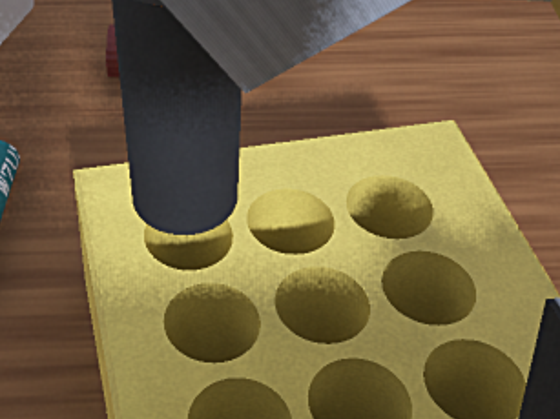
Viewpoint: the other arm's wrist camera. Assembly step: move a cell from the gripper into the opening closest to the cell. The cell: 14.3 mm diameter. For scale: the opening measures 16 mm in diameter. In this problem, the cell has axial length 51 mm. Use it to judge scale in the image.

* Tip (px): (185, 196)
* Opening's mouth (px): (212, 321)
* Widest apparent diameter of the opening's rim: 97 px
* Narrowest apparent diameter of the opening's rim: 79 px
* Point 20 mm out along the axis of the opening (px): (217, 244)
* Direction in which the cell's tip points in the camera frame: [0.03, 0.65, 0.76]
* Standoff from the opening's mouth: 32.7 mm
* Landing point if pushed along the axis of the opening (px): (181, 333)

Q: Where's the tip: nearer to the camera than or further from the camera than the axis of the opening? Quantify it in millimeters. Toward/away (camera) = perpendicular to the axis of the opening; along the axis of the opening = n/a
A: Nearer, 2.6 mm

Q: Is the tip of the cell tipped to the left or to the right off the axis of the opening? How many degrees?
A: Right, 2.3 degrees

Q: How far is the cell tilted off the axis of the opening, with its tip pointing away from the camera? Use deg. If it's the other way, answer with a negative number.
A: 0.7
